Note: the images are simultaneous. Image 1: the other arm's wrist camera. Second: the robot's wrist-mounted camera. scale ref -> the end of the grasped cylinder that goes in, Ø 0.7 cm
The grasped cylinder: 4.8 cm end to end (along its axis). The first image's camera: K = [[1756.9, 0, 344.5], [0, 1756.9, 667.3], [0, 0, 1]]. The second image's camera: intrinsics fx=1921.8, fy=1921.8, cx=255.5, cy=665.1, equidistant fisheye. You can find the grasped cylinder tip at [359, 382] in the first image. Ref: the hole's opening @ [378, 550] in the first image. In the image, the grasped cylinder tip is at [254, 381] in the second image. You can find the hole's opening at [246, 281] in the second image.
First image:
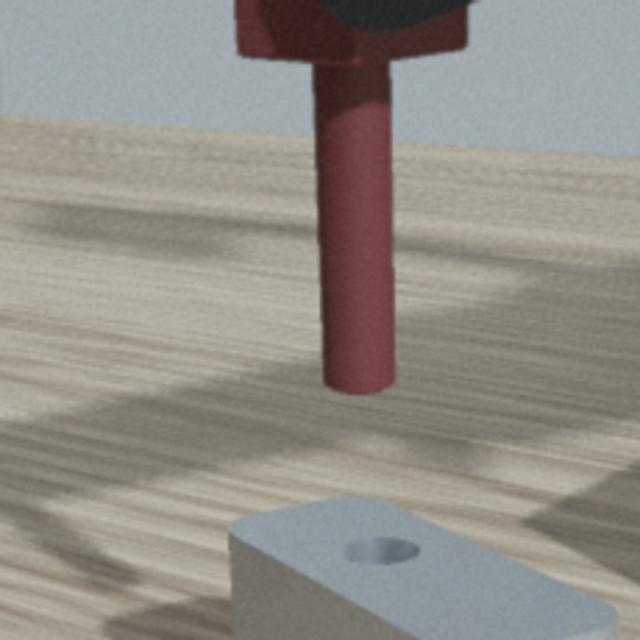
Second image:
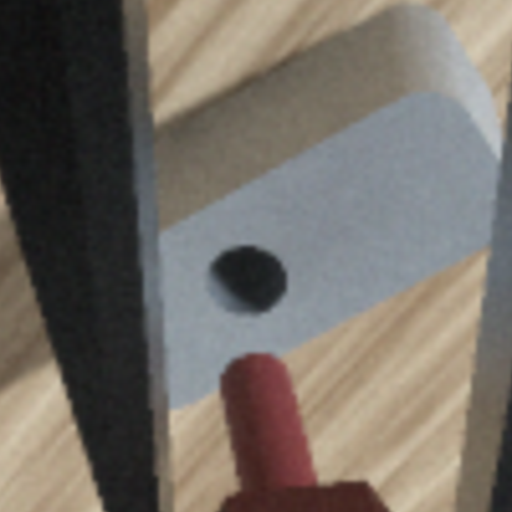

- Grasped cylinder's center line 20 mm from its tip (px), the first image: [354, 173]
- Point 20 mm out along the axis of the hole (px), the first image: [376, 353]
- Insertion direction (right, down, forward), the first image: [0.02, 0.92, 0.39]
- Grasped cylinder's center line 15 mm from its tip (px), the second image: [274, 468]
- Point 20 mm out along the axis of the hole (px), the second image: [245, 381]
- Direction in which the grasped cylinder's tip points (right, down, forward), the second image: [-0.12, -0.64, 0.75]
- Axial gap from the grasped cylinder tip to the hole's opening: 17.4 mm
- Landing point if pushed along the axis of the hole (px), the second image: [254, 294]
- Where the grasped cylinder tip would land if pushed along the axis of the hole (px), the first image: [362, 553]
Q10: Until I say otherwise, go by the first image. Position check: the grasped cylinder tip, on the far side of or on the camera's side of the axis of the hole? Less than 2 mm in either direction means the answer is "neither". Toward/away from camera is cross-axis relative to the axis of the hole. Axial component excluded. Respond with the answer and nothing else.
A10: neither
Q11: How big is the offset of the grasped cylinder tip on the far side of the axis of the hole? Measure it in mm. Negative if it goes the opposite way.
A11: -0.8
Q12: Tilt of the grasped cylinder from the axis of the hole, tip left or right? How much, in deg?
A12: 0 degrees
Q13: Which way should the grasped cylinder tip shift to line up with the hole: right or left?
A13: Right
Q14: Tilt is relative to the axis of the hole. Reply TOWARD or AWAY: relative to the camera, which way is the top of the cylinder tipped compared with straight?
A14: TOWARD
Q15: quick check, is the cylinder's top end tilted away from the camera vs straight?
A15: no
